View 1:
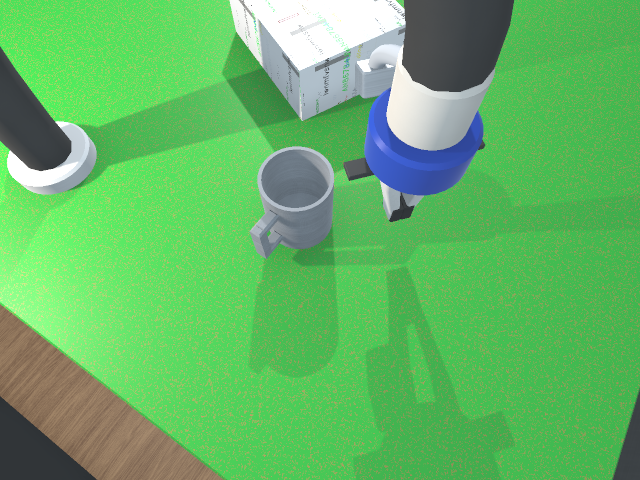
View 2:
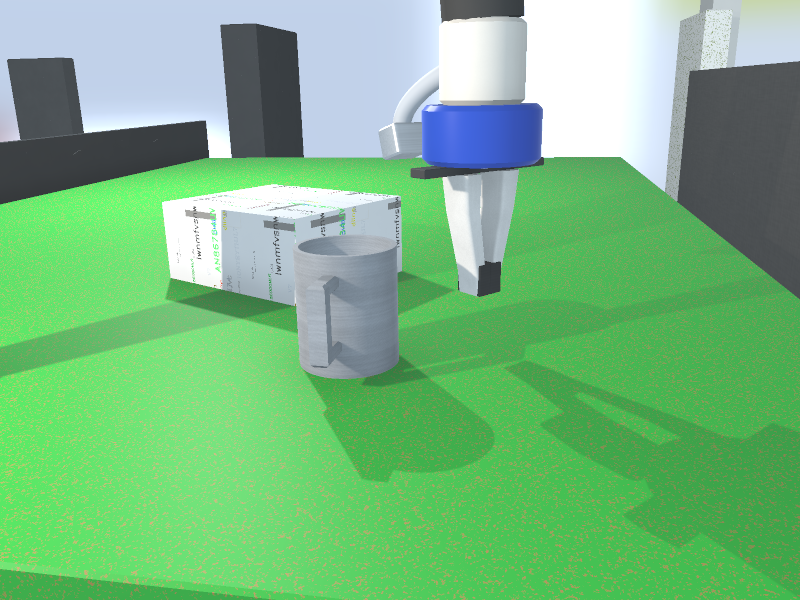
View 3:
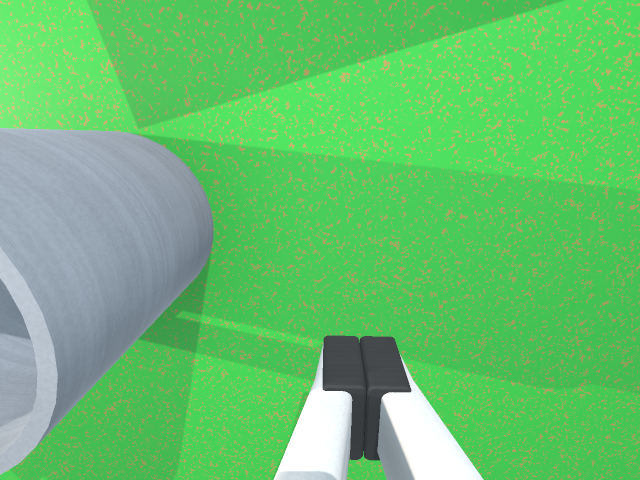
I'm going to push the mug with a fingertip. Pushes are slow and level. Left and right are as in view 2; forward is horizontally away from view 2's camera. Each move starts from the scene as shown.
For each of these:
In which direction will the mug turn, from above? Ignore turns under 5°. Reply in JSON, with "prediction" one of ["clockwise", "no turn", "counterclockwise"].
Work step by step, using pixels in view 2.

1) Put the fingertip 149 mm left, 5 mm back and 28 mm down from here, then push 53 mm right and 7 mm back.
Center of mass: (345, 313)
Path: (276, 332) to (347, 334)
Looking along the push, its line passes 22 mm left of the center of mass.
Pushing on the left turns it clockwise.
Answer: {"prediction": "clockwise"}

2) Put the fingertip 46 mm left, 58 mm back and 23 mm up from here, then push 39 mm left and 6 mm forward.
Center of mass: (345, 313)
Path: (417, 282) to (357, 281)
Looking along the push, its line passes 16 mm left of the center of mass.
Pushing on the left turns it clockwise.
Answer: {"prediction": "clockwise"}
